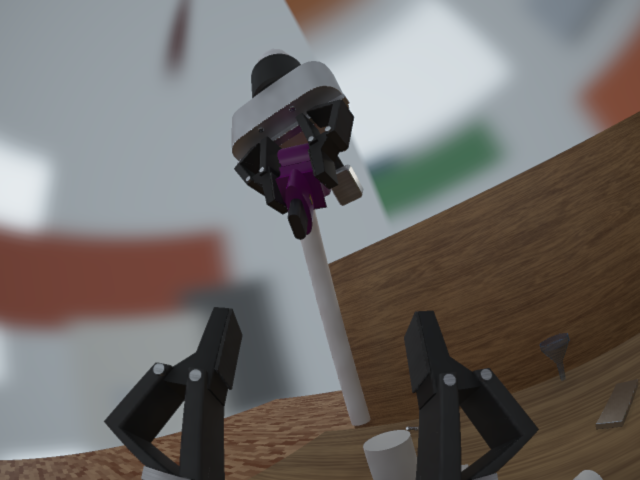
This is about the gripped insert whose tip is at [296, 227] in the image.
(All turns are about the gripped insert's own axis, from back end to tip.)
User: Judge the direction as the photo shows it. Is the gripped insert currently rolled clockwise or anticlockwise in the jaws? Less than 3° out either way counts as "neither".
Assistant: clockwise
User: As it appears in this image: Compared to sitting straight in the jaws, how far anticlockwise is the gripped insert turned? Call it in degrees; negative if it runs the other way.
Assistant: -20
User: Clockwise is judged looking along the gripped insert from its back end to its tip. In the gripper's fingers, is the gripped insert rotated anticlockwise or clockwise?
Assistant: anticlockwise
